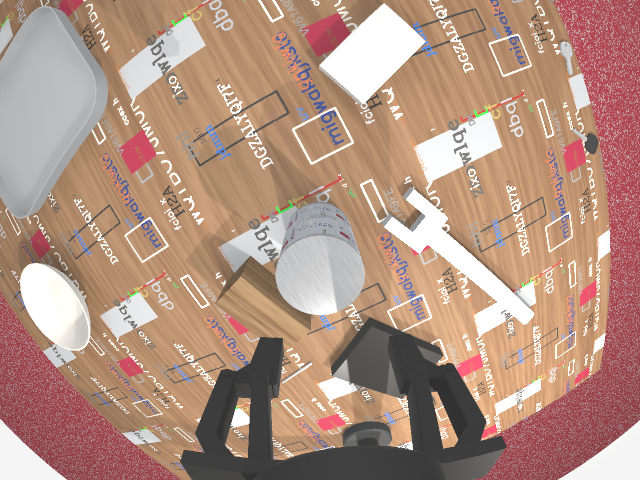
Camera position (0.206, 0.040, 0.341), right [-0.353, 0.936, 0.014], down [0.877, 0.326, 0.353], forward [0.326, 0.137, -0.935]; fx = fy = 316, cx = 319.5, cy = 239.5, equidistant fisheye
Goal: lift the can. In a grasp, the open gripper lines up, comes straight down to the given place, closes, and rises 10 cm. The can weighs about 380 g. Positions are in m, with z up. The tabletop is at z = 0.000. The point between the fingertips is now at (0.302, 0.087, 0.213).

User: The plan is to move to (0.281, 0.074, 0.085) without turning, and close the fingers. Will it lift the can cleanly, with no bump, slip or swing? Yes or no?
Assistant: No

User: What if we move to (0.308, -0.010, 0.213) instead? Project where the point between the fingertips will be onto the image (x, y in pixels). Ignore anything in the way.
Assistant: (156, 293)

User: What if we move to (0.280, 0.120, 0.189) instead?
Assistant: (400, 304)

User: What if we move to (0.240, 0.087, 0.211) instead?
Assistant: (387, 238)

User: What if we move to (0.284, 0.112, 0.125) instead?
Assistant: (368, 260)
